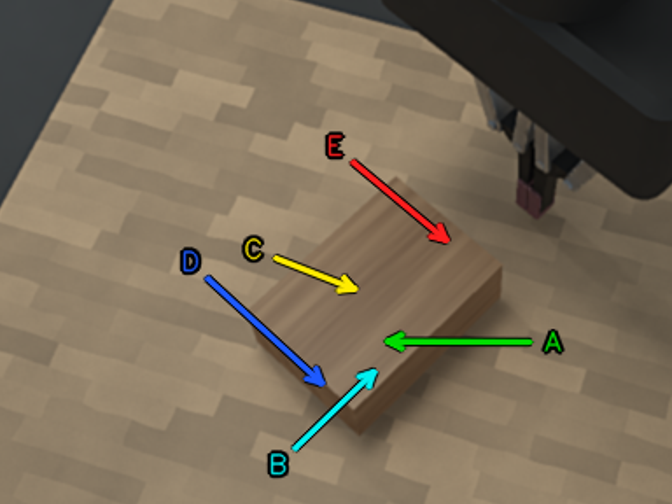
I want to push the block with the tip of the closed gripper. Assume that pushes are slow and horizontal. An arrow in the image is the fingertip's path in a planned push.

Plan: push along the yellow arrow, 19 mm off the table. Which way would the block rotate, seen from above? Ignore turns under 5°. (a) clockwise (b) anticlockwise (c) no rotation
c
